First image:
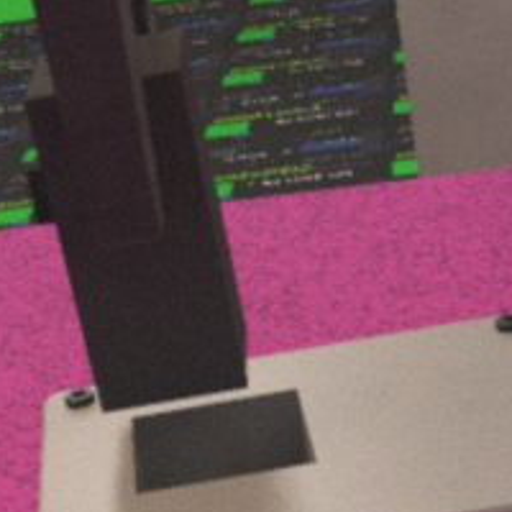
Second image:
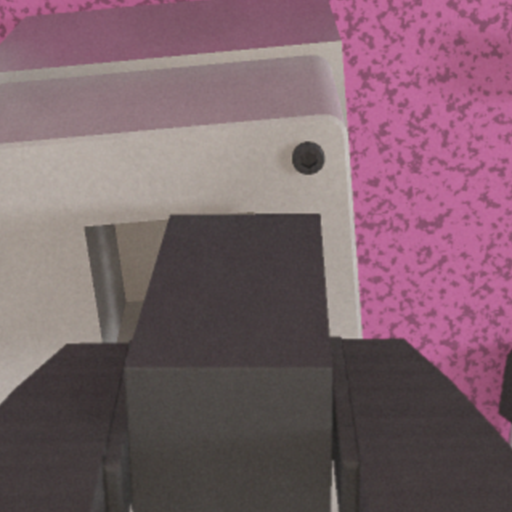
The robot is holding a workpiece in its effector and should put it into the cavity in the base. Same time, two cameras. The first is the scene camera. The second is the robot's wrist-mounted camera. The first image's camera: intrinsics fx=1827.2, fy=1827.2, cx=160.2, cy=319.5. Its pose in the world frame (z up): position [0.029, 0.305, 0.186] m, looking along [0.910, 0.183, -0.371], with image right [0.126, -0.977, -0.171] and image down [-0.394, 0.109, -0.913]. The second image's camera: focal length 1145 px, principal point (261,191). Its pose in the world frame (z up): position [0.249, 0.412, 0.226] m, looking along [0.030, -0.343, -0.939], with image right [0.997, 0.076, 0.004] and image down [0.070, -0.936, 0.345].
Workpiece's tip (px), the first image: (176,369)
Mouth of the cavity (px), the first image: (219,439)
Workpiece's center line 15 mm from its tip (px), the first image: (153,269)
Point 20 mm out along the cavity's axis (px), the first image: (194,299)
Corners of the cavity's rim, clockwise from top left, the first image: (131,417), (297,388), (317,462), (135,494)
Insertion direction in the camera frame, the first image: [0.17, 0.91, 0.37]
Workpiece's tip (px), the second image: (246,283)
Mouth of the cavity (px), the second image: (178,296)
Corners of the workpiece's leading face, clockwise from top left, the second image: (170,213), (320,213), (320,349), (175,350)
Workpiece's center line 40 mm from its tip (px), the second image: (232,439)
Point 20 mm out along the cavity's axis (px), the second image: (168,366)
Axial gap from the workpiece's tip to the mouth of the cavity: 6.6 mm
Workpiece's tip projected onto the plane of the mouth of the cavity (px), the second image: (246,263)
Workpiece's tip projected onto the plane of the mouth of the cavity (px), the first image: (184,413)
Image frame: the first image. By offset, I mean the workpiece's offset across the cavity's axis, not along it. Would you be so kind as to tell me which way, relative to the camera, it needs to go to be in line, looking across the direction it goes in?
Toward the camera
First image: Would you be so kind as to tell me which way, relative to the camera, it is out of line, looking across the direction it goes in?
Away from the camera
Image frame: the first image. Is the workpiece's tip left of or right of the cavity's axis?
Left
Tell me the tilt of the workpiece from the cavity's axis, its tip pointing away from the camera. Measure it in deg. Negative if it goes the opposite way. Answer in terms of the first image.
1
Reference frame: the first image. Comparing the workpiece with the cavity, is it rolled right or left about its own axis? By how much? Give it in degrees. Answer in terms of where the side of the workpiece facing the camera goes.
Left, 4°
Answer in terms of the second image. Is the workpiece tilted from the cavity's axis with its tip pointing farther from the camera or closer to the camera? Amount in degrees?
Farther, 2°
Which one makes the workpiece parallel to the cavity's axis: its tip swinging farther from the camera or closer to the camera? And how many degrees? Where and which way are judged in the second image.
Closer, 2°
